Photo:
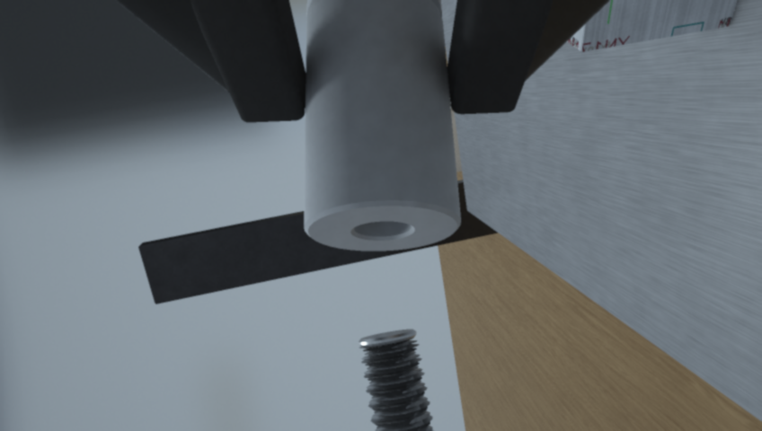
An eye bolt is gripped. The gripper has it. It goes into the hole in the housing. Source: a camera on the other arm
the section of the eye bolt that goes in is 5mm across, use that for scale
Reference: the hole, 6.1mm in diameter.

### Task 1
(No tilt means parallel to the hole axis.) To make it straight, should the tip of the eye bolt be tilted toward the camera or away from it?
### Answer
The tip should be tilted 11° away from the camera.
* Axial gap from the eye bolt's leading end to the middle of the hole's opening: 11.6 mm
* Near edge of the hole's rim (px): (382, 222)
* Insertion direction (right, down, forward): [-0.04, -0.94, 0.33]
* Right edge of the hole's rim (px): (411, 230)
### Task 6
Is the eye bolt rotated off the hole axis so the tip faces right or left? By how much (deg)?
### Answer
Left, 8°
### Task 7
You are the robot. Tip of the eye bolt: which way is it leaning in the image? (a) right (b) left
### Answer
b
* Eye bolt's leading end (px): (386, 334)
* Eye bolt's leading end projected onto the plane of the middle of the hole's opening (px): (381, 201)
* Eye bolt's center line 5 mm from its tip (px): (397, 396)
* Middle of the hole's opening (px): (382, 231)
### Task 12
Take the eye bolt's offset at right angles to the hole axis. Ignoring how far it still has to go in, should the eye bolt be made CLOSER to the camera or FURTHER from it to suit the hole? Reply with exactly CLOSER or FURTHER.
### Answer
FURTHER
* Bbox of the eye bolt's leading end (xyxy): [358, 328, 415, 340]
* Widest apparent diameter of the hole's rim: 57 px
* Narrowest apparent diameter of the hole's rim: 17 px
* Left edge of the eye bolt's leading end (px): (357, 339)
